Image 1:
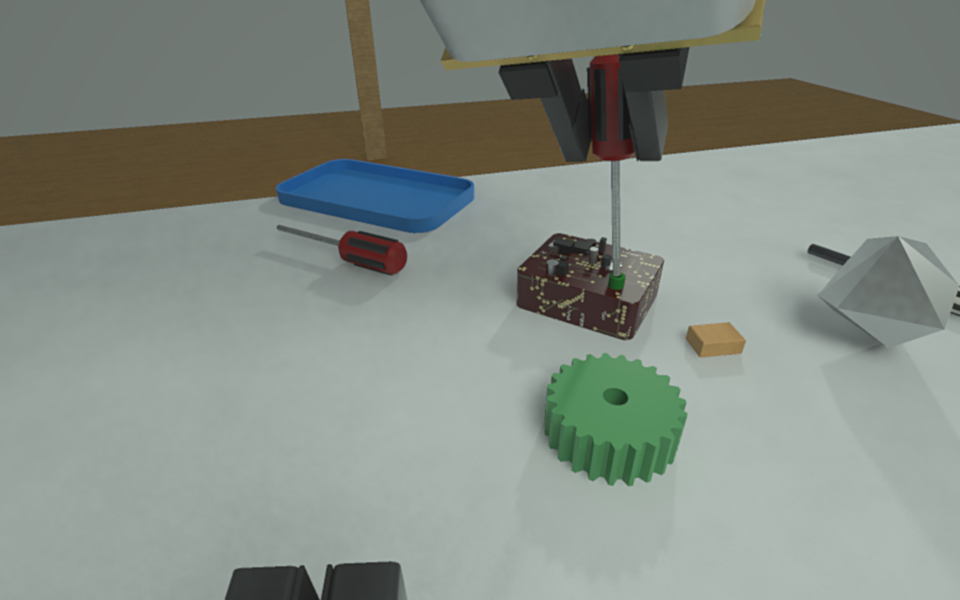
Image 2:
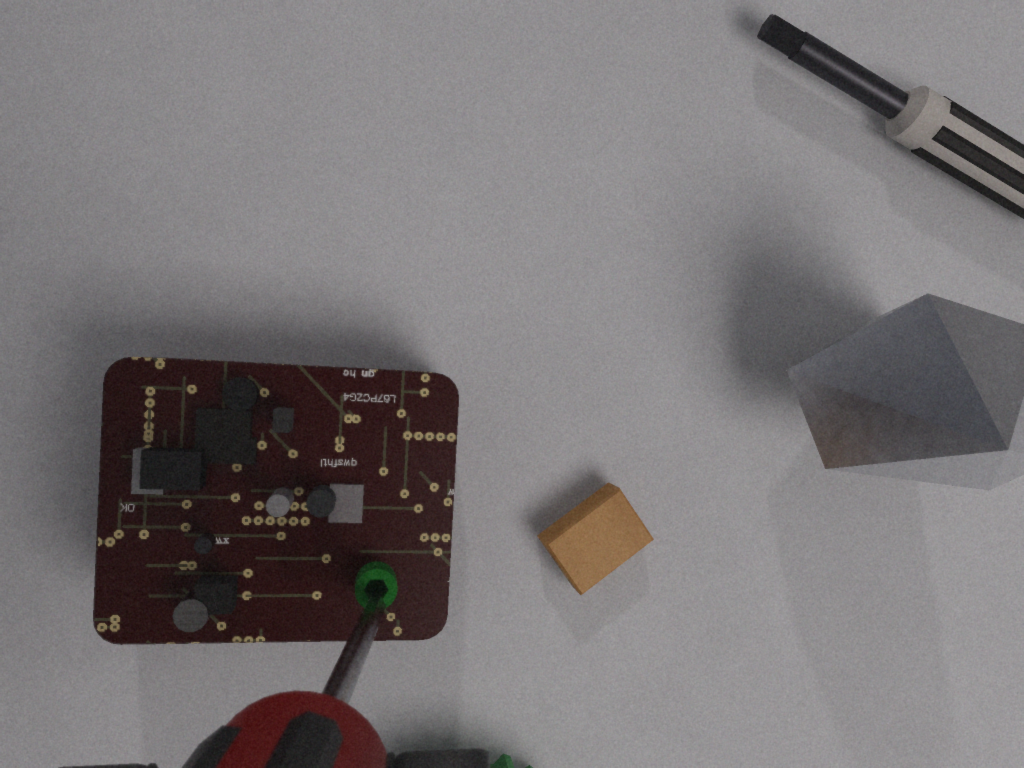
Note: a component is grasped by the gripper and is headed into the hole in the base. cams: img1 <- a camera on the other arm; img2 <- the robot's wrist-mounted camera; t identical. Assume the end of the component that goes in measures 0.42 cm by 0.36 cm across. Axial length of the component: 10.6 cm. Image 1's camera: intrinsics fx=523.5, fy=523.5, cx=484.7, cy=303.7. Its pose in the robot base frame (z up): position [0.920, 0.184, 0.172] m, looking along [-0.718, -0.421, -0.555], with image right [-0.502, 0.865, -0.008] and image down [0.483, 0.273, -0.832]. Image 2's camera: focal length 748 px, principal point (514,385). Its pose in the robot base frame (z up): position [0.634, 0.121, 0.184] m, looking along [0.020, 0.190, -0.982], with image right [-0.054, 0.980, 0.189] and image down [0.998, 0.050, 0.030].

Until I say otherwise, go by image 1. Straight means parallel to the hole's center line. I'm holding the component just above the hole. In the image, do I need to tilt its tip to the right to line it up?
No

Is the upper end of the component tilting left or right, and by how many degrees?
Left, 8 degrees

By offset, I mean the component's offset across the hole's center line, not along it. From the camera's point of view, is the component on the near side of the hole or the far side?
The near side.

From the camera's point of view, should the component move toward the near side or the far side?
Toward the far side.

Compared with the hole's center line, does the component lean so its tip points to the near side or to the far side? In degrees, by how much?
2° to the near side

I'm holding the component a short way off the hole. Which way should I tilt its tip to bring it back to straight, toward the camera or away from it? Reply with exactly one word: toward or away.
away

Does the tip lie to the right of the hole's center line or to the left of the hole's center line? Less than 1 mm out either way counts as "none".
none

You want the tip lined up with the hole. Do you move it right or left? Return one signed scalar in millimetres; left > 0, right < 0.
-0.6
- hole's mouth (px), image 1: (617,275)
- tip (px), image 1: (616,274)
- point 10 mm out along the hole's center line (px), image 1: (620,258)
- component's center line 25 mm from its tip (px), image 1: (616,230)
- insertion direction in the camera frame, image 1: [0.01, 0.83, 0.55]
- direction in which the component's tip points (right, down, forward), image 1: [0.13, 0.86, 0.49]
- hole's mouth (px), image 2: (376,589)
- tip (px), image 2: (376,605)
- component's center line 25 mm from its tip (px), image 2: (355,652)
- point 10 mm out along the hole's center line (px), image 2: (376,605)
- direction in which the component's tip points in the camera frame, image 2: [-0.05, -0.02, 1.00]
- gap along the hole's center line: 1.9 mm
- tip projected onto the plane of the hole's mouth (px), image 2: (375,602)
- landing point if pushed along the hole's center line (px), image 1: (616,277)

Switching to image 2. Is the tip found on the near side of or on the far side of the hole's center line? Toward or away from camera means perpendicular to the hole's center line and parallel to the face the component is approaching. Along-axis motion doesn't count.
far side

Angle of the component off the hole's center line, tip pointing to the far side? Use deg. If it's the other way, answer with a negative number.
1

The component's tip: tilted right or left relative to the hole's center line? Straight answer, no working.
right
